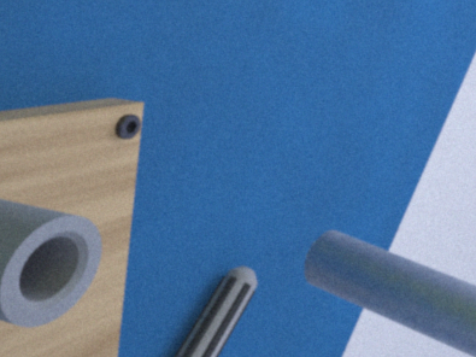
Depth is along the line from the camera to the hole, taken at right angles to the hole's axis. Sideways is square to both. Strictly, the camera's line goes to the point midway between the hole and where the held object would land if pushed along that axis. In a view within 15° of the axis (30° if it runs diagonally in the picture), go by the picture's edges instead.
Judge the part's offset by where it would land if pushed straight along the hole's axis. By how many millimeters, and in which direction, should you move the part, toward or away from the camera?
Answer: 18.8 mm toward the camera
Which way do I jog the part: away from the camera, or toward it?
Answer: toward
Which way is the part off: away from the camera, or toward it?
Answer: away
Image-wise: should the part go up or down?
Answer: Down
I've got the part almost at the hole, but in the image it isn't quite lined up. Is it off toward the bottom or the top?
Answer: top
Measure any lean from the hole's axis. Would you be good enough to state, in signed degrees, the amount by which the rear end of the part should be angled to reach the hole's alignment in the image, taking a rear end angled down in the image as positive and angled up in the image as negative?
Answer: -8.2°
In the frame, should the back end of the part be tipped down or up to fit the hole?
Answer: up
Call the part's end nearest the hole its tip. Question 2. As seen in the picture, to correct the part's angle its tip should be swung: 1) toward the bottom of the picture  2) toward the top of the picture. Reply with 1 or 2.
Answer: 1
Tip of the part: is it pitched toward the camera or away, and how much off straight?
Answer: Away, 4.1°
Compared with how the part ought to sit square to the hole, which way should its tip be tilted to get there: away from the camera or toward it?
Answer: Toward it
